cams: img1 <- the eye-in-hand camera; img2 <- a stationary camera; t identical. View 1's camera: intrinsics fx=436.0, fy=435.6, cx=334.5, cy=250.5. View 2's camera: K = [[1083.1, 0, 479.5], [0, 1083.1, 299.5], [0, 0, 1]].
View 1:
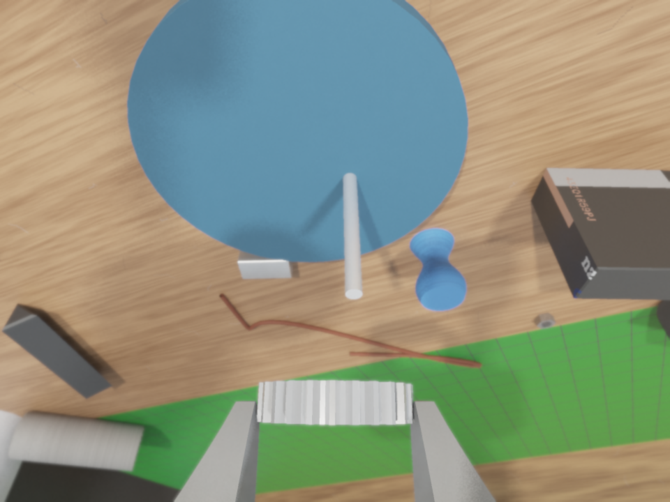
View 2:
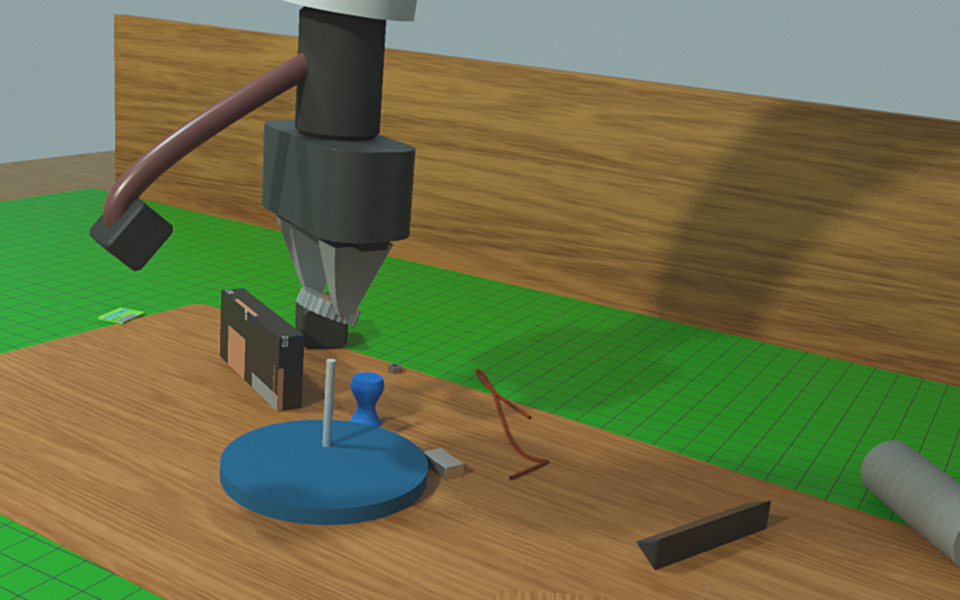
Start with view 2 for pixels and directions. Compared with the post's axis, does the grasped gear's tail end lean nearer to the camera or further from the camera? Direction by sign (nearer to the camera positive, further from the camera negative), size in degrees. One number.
-10

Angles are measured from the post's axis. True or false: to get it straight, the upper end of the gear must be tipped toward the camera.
True

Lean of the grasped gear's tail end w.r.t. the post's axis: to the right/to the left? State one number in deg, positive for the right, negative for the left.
20

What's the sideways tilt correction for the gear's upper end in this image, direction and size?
Left, 20°

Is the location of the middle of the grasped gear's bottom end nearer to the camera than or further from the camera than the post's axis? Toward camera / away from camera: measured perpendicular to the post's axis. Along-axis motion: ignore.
Nearer

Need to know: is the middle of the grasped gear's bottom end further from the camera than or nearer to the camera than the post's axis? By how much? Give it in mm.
Nearer, 8.7 mm

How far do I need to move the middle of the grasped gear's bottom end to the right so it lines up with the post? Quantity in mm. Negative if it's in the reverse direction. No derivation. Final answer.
4.4

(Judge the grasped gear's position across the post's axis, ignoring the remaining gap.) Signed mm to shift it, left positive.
-4.4 mm
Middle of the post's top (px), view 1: (353, 294)
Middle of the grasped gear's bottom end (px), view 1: (335, 384)
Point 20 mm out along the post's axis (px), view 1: (355, 351)
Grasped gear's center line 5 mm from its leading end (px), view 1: (335, 405)
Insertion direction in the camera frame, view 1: [0.00, -0.75, 0.66]
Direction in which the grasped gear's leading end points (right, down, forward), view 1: [0.01, -0.94, 0.33]
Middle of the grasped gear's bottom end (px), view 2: (326, 312)
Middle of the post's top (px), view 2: (331, 360)
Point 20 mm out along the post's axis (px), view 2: (332, 329)
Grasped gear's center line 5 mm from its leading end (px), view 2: (329, 305)
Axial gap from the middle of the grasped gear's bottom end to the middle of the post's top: 33.2 mm
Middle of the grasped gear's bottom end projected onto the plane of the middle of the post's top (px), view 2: (323, 365)
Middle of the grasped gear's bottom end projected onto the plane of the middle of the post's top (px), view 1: (335, 278)
